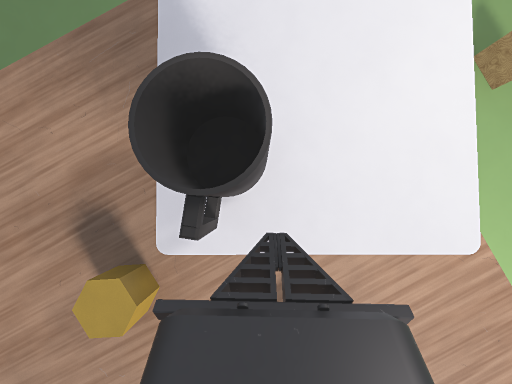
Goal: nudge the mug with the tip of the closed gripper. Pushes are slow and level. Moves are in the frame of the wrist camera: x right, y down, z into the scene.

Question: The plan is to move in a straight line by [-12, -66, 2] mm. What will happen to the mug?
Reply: It slides, and turns counterclockwise by about 20° (seen from above).

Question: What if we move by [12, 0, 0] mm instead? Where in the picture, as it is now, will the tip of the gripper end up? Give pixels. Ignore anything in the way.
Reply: [295, 234]

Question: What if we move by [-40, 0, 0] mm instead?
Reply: [211, 234]

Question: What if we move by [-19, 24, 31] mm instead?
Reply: [247, 259]

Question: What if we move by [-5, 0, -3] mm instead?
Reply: [268, 236]
